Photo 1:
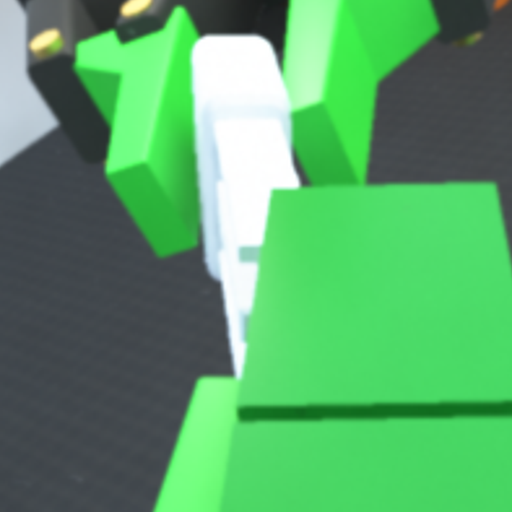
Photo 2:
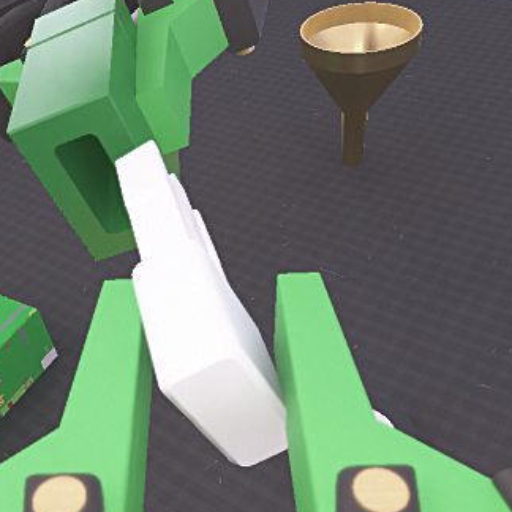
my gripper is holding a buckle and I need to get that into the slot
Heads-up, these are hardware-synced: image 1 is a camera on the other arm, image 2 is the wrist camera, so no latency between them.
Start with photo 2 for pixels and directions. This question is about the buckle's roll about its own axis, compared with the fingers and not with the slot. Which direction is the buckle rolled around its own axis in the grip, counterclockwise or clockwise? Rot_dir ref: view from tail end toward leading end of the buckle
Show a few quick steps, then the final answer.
Across its leading end, its midline runs from [142, 200] to [178, 180]
Square in the fingers, that would run from [139, 193] to [180, 187]
So it's rolled about 24° counterclockwise
So: counterclockwise
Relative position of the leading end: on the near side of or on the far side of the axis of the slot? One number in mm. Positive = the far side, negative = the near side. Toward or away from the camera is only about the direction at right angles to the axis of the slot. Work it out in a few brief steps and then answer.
Photo 2: leading end at [160, 190], slot at [101, 187]
Photo 1: leading end at [276, 327], slot at [385, 340]
Let g be the gap along the axis, d the offset away from photo 2's camera, and s the offset to the right in photo 2
s ≈ 10.2 mm
In photo 2 it looks -0.5 mm out along the axis: 0.59 g + 0.8 d - 0.06 s = -0.5
In photo 1 it looks 1.5 mm out along the axis: 0.57 g - 0.74 d - 0.37 s = 1.5
Solving: g = 4.8 mm, d = -3.4 mm
So: -3.4
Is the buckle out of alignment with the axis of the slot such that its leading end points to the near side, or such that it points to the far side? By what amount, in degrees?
far side, 4 deg
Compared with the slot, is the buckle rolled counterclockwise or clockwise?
counterclockwise
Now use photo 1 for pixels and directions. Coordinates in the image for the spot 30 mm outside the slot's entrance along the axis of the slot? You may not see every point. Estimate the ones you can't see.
[382, 192]
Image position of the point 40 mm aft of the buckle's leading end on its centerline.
[240, 157]
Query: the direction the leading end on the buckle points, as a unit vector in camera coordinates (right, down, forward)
[0.19, 0.63, -0.76]
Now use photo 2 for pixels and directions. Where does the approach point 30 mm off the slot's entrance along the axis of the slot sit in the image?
[93, 309]
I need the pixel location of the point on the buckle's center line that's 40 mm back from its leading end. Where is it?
[218, 358]
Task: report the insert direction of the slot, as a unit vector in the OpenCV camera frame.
[-0.05, -0.75, 0.66]
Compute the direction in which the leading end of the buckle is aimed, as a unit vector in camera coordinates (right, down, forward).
[-0.22, -0.69, 0.69]
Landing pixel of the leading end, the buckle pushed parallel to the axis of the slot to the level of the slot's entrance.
[159, 174]
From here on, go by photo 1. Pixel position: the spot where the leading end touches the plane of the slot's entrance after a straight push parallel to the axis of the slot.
[272, 355]
